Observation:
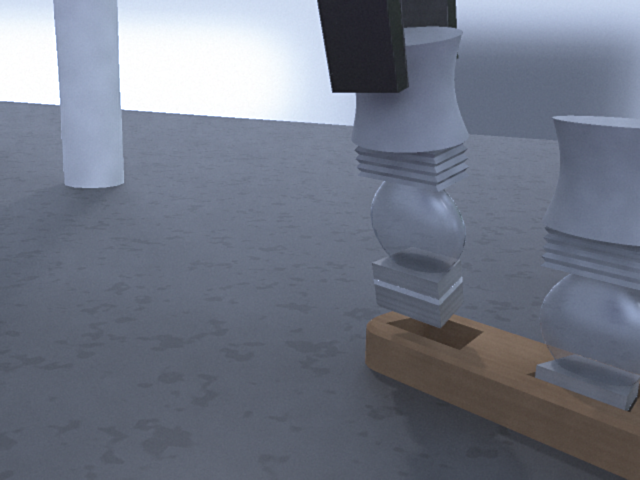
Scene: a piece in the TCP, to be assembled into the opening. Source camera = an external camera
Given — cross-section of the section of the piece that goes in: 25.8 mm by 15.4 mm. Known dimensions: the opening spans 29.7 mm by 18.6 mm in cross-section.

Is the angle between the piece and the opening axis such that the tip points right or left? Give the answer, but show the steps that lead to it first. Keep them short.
Tip at [424, 307]
50 mm back along its center line: [409, 154]
If it were straight, that would be at [434, 147]
The difference has a component of 23.2 px left
At about 3.45 px/mm, that's 23.2 / 3.45 = 6.7 mm
Its top leans asin(6.7 / 50) = 8° that way, so its tip points right
So: right
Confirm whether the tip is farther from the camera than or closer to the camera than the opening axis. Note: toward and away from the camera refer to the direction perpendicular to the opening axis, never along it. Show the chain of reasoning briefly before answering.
Tip at [424, 307], opening at [439, 329]
Gap along the axis ≈ 9.2 mm
Pushed straight in, it lands at [422, 334]
Its miss has a component of 6.9 px closer to the camera
Scale that way ≈ 1.13 px/mm
Offset = 6.9 / 1.13 = 6.1 mm
So: closer
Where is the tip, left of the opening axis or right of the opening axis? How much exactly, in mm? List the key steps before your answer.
Tip at [424, 307], opening at [439, 329]
Gap along the axis ≈ 9.2 mm
Pushed straight in, it lands at [422, 334]
Its miss has a component of 16.4 px left
Scale that way ≈ 3.16 px/mm
Offset = 16.4 / 3.16 = 5.2 mm
So: 5.2 mm left
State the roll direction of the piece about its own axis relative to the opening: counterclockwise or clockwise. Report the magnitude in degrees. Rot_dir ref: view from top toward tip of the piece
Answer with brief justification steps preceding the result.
Across its tip, its midline runs from [395, 297] to [454, 317]
Matched to the opening, that would run from [394, 297] to [455, 317]
So it's rolled about 1° clockwise
So: 1° clockwise
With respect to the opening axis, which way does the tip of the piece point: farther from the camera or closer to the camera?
farther
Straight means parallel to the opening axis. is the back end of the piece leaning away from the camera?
no
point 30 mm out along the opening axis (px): [445, 239]
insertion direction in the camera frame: [-0.03, 0.97, 0.25]
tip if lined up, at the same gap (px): [440, 302]
